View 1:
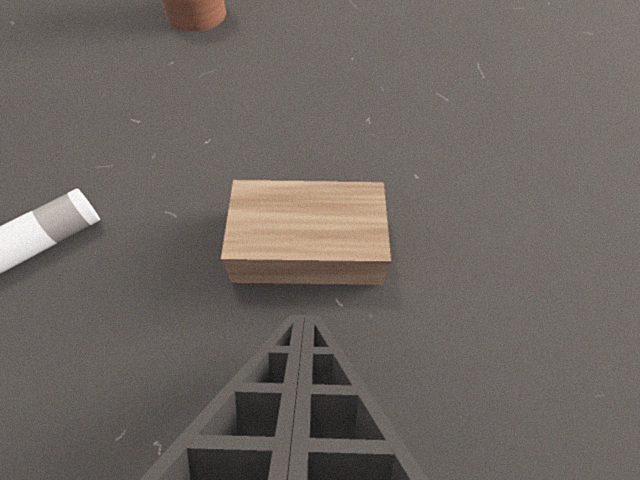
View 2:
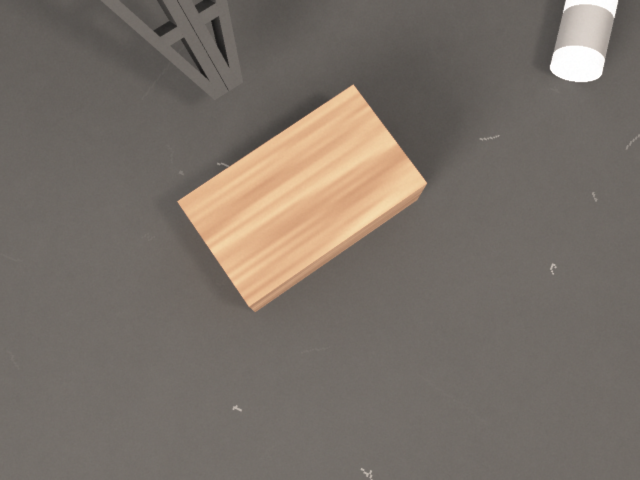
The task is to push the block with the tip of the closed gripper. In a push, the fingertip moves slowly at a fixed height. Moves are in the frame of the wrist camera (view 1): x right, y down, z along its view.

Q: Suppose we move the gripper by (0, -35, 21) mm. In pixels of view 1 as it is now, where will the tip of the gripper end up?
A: (306, 230)

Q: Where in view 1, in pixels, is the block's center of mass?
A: (307, 232)

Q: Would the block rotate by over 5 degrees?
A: No.
